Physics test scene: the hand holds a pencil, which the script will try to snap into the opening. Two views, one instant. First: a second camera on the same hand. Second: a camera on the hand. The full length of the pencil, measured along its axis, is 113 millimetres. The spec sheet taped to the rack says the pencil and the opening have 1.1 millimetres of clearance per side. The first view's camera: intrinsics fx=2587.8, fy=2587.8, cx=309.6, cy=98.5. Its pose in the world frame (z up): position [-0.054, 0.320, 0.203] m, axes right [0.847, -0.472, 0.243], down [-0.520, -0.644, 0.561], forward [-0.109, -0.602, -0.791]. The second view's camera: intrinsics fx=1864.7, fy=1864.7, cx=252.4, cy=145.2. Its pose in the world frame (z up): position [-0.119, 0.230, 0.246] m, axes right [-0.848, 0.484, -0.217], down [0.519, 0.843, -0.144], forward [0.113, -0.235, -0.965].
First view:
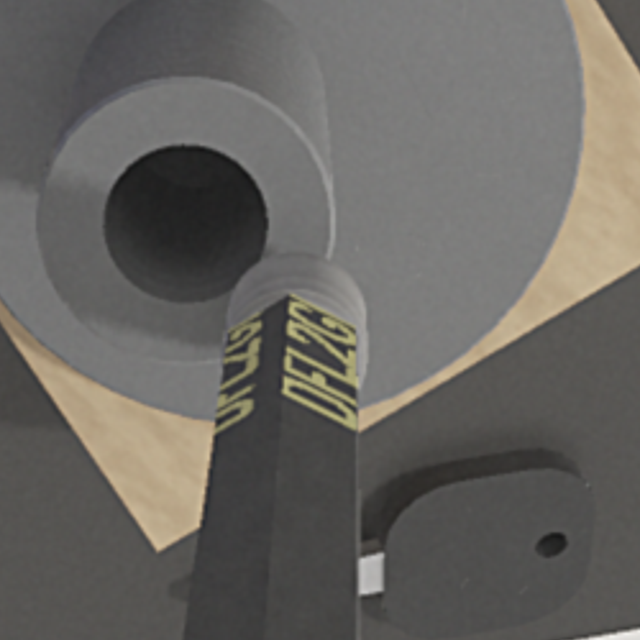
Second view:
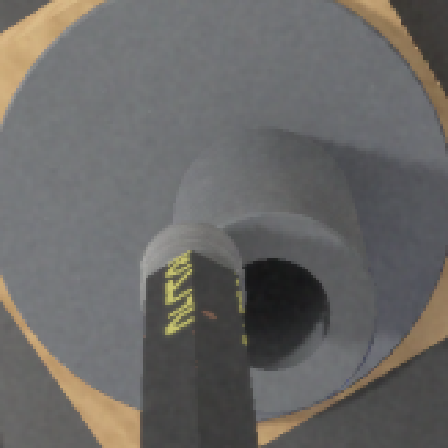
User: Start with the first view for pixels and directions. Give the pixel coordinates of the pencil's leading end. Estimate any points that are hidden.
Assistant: [297, 314]
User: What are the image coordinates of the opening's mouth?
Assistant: [185, 224]
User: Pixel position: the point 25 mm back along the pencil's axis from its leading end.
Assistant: [289, 430]
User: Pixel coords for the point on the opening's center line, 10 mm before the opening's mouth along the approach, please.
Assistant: [181, 261]
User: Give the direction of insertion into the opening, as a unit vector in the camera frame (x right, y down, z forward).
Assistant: [-0.01, -0.23, 0.97]
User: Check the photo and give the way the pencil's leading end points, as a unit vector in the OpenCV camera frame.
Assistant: [0.02, -0.23, 0.97]
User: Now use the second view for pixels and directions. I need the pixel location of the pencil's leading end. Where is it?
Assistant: [191, 266]
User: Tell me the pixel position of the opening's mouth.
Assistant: [271, 315]
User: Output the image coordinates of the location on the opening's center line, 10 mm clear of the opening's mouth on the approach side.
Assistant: [273, 346]
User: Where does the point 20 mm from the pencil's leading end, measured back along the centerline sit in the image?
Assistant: [194, 329]
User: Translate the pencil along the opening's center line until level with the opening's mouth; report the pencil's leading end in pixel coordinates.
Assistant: [192, 258]
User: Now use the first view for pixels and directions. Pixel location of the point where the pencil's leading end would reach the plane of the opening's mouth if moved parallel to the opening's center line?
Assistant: [296, 303]
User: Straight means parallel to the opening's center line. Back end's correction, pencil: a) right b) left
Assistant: a
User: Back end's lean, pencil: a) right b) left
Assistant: b
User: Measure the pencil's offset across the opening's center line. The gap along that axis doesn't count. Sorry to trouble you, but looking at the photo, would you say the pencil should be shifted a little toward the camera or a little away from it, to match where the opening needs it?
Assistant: toward
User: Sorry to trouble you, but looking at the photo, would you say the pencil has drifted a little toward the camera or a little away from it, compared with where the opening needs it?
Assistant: away
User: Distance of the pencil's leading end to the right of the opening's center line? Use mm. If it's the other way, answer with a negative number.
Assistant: 8.7
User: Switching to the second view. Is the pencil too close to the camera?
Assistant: Yes.
